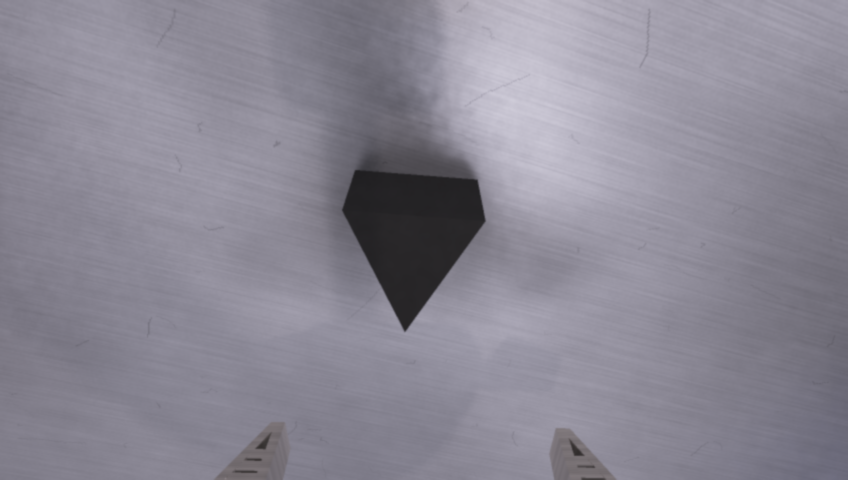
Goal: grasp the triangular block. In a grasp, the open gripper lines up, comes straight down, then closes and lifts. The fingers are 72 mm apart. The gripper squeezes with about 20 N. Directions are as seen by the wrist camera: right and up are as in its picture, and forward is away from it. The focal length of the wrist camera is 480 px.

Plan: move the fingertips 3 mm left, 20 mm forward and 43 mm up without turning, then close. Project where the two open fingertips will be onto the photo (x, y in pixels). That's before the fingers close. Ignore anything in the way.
(296, 271) and (526, 276)

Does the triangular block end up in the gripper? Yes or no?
Yes

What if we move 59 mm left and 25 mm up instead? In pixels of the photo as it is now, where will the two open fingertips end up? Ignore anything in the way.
(72, 343) and (336, 349)

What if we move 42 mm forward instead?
(321, 387) and (520, 391)
